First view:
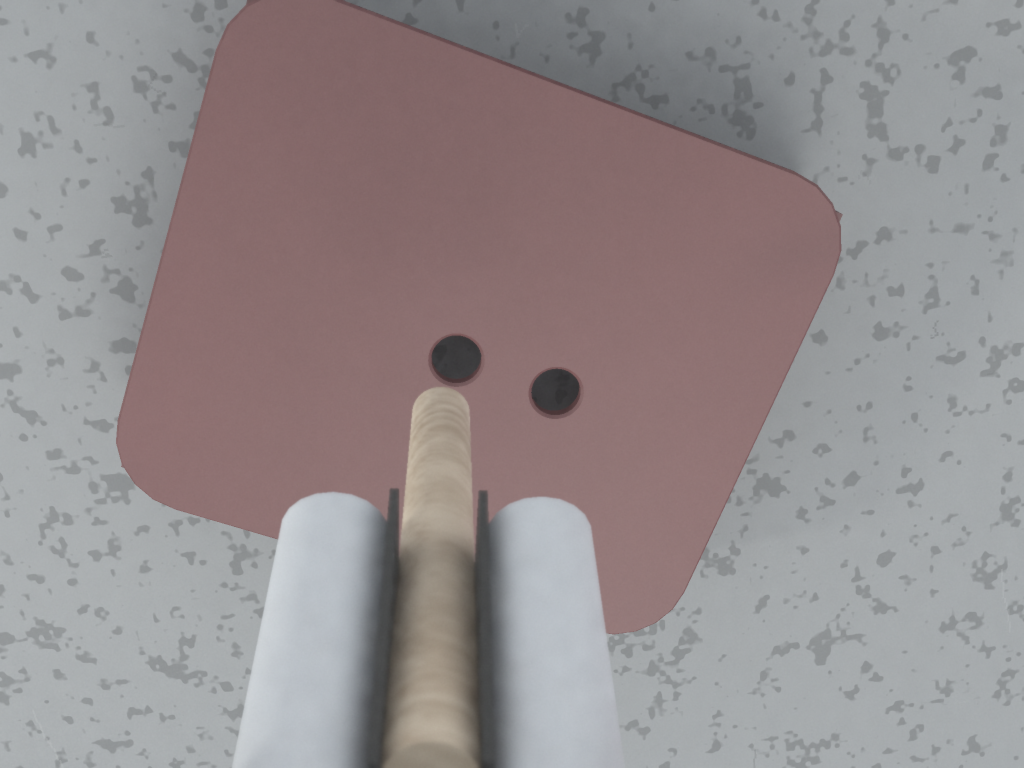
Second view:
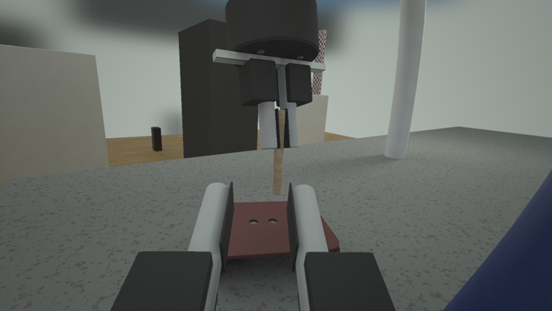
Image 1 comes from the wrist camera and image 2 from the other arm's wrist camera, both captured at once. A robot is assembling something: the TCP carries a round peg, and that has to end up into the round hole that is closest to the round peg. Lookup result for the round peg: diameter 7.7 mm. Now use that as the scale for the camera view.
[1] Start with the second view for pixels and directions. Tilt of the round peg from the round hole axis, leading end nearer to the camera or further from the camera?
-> nearer
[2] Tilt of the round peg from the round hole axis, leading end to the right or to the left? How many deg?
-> right, 1.0°
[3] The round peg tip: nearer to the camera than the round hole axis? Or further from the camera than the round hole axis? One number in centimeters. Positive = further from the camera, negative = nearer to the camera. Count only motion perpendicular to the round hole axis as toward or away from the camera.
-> 0.02
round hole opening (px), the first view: (456, 360)
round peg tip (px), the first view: (441, 413)
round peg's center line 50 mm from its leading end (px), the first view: (434, 627)
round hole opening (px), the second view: (272, 220)
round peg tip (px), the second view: (277, 193)
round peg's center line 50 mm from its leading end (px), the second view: (279, 135)
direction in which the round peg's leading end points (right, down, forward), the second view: [-0.04, 0.97, 0.23]
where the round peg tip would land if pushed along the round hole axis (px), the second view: (275, 220)
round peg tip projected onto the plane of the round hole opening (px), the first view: (442, 354)
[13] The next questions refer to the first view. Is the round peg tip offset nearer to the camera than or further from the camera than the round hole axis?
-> nearer
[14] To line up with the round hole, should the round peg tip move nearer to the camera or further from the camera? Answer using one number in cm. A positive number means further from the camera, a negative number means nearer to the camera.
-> 0.10
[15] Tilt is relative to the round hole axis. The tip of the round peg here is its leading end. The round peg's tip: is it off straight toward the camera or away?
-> Toward, by 2.1°.
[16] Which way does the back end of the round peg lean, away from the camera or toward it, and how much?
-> Away from the camera, 2.1 degrees.
